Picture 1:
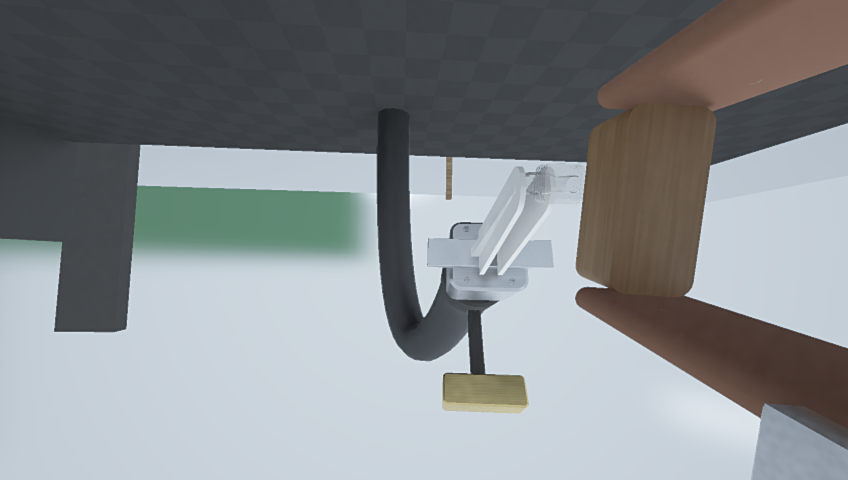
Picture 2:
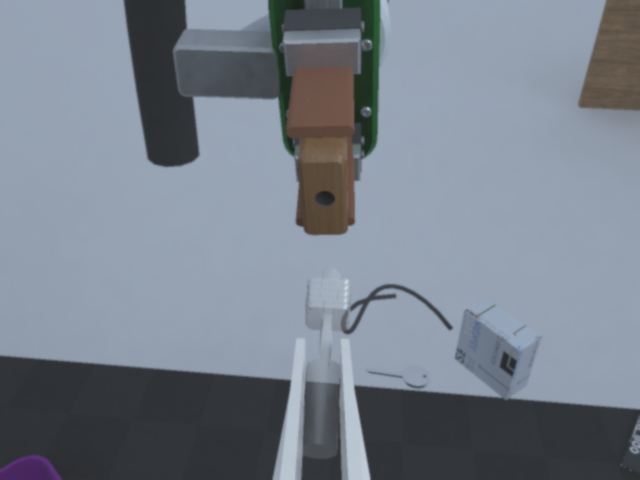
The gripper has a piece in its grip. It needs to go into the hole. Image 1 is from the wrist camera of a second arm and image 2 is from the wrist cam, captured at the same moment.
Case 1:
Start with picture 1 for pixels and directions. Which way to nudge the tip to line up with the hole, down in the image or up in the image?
Down

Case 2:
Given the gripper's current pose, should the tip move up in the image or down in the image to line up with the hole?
Down

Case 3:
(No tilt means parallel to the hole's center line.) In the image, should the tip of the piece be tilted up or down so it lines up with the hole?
up

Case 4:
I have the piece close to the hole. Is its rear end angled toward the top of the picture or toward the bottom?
Top

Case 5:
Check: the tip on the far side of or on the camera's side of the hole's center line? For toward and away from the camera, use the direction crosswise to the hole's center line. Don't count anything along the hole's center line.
Far side

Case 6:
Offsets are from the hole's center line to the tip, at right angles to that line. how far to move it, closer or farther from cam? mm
closer, 3.7 mm

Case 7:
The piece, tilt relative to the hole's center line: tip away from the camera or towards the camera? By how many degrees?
1 degree away

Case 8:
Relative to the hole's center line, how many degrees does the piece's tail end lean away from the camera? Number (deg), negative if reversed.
-1
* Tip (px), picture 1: (574, 184)
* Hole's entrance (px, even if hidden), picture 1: (614, 208)
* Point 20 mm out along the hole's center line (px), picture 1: (576, 208)
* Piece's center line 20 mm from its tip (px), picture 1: (549, 183)
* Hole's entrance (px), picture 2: (324, 198)
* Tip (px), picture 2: (330, 273)
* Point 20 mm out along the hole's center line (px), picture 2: (323, 237)
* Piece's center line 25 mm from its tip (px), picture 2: (326, 338)
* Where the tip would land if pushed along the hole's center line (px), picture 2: (332, 216)
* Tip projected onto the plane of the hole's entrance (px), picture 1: (627, 174)
